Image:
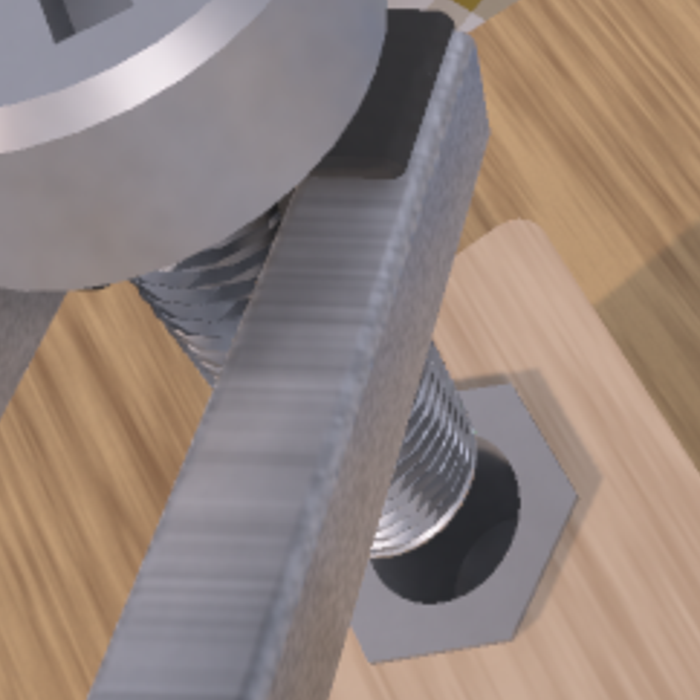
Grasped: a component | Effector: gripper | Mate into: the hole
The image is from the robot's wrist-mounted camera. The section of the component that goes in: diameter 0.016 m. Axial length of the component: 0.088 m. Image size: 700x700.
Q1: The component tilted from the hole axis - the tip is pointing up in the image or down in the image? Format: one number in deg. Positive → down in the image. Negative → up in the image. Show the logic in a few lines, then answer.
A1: Tip at (396, 470)
50 mm back along its center line: (244, 221)
If it were straight, that would be at (238, 318)
The difference has a component of 102.6 px up in the image
At about 14.74 px/mm, that's 102.6 / 14.74 = 7.0 mm
Its tail end leans asin(7.0 / 50) = 8° that way, so its tip points down in the image
So: 8
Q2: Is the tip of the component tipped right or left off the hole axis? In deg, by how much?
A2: right, 2°
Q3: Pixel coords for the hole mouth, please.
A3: (443, 515)
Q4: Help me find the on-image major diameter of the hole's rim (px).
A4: 179 px
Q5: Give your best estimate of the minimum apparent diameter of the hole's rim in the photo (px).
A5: 145 px
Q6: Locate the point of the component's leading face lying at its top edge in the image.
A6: (413, 393)
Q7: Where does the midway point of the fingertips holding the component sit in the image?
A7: (259, 71)
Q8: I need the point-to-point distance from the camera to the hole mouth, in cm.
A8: 18.9 cm
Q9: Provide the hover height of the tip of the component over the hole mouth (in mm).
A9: 22.9 mm
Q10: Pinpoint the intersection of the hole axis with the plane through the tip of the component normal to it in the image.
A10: (396, 470)
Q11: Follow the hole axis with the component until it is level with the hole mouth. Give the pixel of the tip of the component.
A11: (443, 515)
